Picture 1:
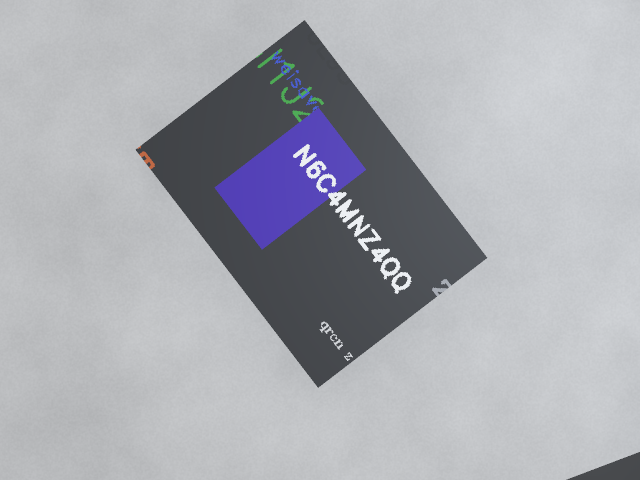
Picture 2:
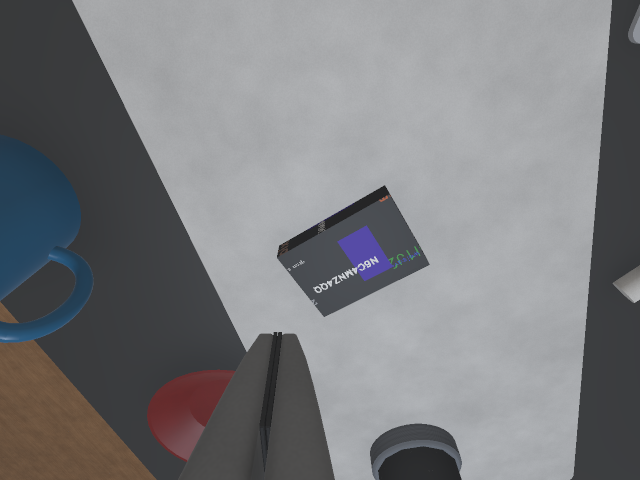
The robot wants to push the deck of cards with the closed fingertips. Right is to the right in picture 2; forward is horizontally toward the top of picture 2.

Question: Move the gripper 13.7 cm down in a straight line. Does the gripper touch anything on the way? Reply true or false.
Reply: false
